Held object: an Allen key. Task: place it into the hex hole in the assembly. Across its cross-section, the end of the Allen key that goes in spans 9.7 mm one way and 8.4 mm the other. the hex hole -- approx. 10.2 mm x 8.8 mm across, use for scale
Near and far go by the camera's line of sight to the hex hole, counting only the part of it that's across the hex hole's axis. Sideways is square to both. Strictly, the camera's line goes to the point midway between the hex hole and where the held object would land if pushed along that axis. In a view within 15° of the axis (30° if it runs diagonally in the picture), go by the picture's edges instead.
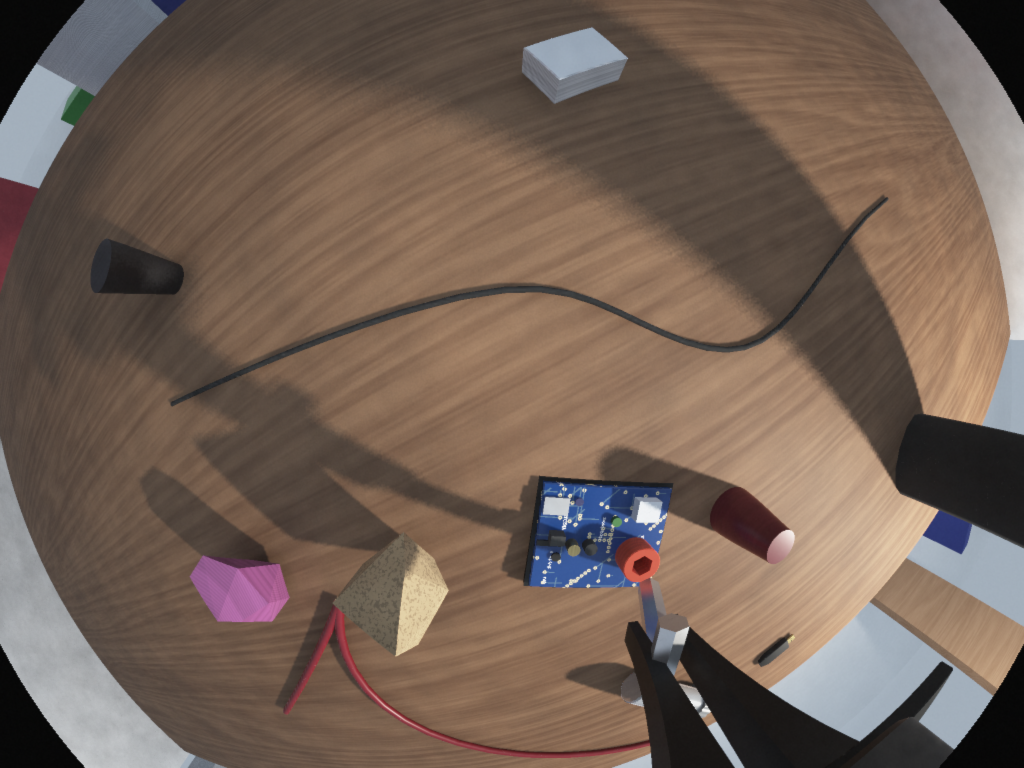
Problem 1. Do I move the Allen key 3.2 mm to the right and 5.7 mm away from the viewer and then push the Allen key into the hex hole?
No. That move goes the wrong way. Tilt the Allen key's back end 12° to the right and 11° away from the viewer, pivoting on its tip. Twist it 5° clockwise, as seen from its back end. Shift the Allen key 3.2 mm to the right and 5.7 mm toward the viewer. Then push it straight in.
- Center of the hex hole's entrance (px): (642, 566)
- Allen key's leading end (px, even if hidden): (648, 586)
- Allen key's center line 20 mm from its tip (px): (652, 612)
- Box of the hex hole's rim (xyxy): [632, 556, 652, 575]
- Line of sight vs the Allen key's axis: 32°
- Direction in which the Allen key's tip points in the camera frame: [0.25, 0.02, 0.97]
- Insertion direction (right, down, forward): [-0.03, 0.00, 1.00]
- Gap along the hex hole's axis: 7.5 mm
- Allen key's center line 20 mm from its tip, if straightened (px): (666, 611)
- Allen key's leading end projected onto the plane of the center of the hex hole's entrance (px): (642, 578)
